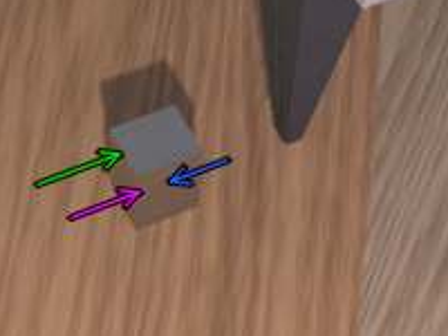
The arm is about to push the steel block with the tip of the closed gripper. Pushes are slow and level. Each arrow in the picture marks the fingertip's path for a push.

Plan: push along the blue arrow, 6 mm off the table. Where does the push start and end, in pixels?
From (228, 159) to (170, 181)

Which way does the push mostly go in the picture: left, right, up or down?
left

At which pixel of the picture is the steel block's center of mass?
(155, 168)

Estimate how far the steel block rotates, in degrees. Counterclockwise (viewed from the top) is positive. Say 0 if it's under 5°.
0
